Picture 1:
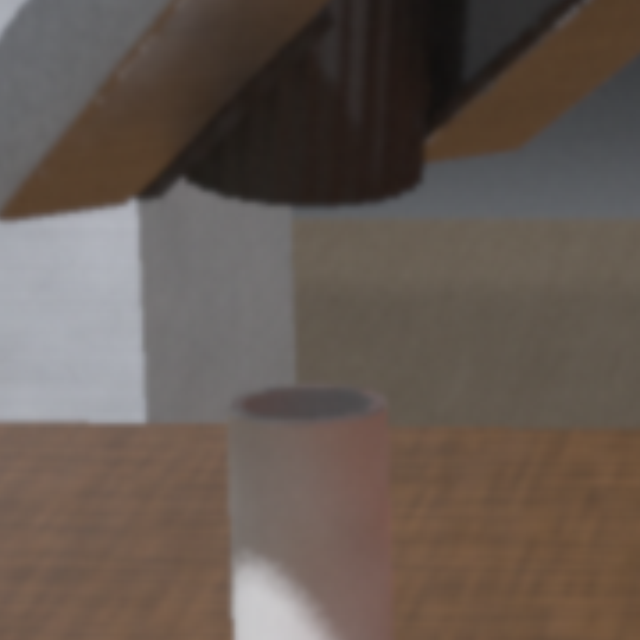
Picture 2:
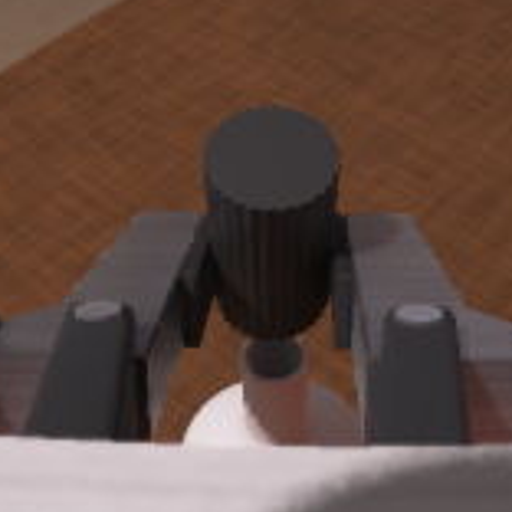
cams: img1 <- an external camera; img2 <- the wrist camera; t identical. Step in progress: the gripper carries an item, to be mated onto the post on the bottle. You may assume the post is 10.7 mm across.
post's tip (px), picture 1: [307, 402]
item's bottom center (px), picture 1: [298, 170]
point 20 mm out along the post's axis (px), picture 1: [298, 104]
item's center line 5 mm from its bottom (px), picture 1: [302, 97]
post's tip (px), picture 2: [274, 356]
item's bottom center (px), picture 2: [272, 292]
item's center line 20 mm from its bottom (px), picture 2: [271, 207]
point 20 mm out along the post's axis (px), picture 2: [272, 271]
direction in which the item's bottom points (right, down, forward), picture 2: [-0.04, 0.62, 0.78]
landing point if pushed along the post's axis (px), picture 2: [273, 356]
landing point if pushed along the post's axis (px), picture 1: [305, 403]
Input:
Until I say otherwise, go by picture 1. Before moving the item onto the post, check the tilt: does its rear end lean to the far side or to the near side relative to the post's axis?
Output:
near side
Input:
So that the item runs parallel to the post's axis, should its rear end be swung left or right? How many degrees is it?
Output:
4.2° left
